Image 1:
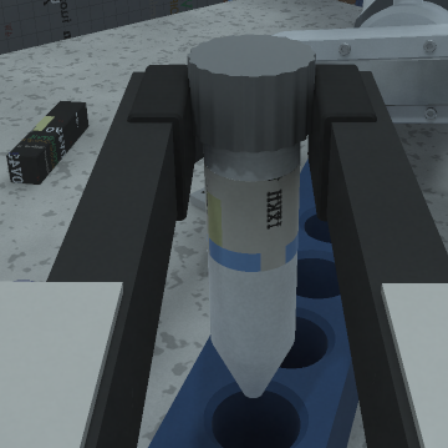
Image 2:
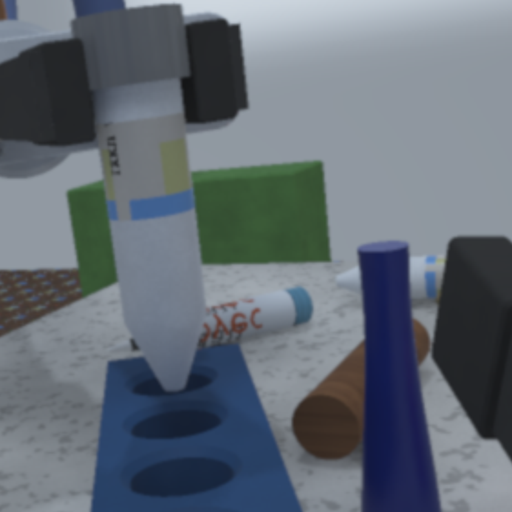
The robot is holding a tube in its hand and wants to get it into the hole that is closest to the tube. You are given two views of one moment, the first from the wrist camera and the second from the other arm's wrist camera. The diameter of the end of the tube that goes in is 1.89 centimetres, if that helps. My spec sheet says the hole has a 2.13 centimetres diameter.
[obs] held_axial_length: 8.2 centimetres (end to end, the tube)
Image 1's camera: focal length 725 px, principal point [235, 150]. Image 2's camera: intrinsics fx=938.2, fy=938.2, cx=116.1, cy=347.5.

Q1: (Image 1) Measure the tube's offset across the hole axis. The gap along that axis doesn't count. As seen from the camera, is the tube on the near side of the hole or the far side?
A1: far

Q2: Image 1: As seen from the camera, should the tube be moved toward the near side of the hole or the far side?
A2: near

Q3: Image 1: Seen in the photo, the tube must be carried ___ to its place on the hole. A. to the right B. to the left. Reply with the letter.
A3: A
